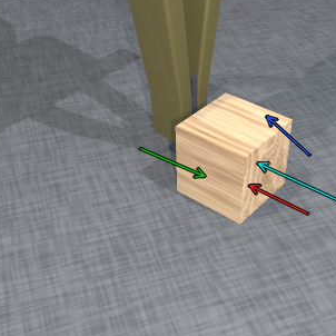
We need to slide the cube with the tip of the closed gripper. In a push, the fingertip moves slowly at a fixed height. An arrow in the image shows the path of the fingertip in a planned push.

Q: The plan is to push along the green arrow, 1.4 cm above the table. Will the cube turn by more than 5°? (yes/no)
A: yes
